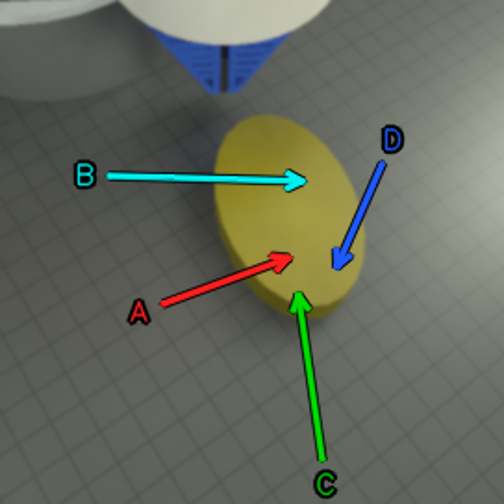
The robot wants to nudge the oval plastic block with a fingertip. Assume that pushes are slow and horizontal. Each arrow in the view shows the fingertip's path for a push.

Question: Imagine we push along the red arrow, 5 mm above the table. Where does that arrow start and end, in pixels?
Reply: From (163, 303) to (288, 257)

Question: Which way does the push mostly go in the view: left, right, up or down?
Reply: right

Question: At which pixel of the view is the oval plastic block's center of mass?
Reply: (286, 212)

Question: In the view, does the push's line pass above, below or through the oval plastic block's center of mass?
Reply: Below it

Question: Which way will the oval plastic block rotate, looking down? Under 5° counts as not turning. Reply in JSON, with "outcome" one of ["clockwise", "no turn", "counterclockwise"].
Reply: {"outcome": "counterclockwise"}
